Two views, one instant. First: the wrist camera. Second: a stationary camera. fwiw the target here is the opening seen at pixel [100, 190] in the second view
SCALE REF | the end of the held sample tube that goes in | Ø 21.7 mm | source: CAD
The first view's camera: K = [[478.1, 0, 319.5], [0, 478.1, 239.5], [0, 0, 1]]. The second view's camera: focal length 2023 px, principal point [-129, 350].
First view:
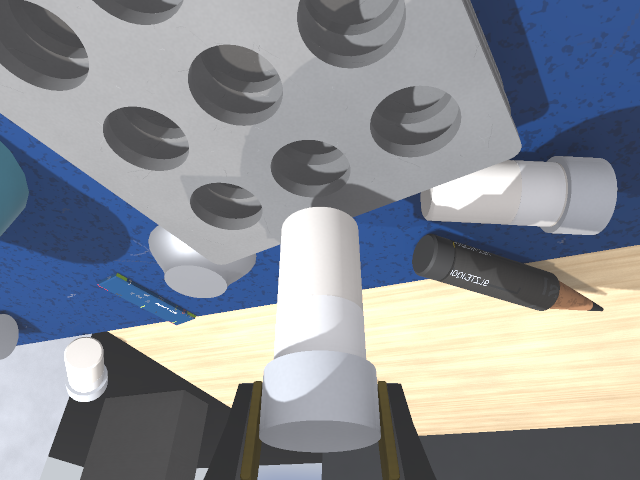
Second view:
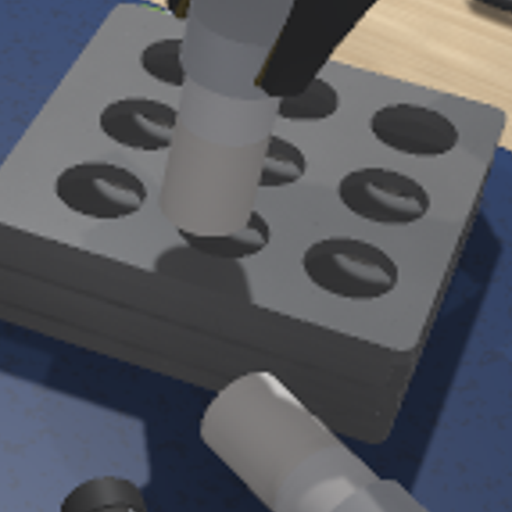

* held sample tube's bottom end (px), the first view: [320, 228]
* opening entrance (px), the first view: [226, 207]
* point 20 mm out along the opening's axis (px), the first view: [215, 260]
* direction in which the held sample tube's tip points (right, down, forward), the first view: [0.00, -0.80, 0.59]
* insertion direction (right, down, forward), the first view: [0.04, -0.80, 0.60]
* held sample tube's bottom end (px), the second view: [204, 209]
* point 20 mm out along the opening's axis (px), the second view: [110, 124]
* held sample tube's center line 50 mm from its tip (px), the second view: [244, 35]
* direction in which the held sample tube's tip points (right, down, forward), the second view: [-0.06, 0.71, 0.70]
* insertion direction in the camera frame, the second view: [-0.05, 0.74, 0.67]
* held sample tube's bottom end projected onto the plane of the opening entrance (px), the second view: [196, 249]
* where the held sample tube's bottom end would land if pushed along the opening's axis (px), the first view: [321, 197]
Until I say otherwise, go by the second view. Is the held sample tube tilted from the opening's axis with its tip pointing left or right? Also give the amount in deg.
left, 1°
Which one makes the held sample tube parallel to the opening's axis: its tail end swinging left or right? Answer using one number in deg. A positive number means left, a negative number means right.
1
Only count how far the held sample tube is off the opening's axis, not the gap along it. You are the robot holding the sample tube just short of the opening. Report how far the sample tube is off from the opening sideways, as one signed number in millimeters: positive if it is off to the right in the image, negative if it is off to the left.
+25.2 mm
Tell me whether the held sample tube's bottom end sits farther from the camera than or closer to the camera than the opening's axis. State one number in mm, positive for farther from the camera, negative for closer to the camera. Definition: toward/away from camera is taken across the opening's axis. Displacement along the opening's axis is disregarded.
-17.1
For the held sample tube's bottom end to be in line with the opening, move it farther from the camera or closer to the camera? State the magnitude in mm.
farther, 17.1 mm
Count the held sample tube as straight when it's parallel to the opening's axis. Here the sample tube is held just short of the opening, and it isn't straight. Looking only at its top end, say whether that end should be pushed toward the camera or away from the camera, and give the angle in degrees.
Away from the camera, 2°
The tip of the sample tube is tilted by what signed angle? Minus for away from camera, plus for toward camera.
-2°
